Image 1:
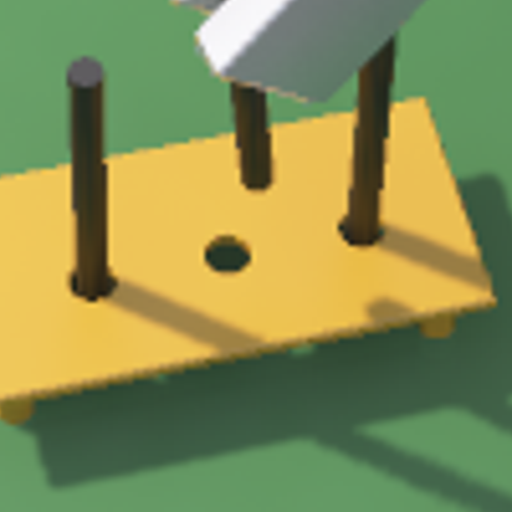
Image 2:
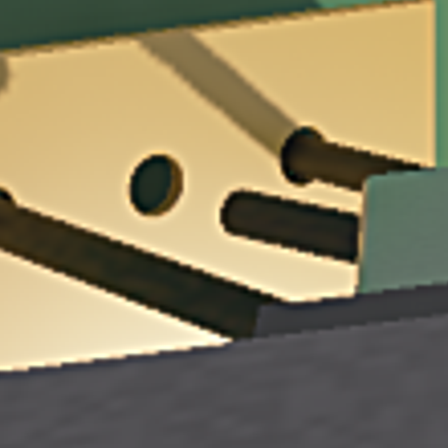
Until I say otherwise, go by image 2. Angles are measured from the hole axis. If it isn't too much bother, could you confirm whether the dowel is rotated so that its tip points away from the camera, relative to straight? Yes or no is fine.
No
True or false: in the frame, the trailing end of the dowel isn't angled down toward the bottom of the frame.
True
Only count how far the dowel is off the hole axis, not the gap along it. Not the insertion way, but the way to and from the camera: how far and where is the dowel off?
3.3 mm too close to the camera
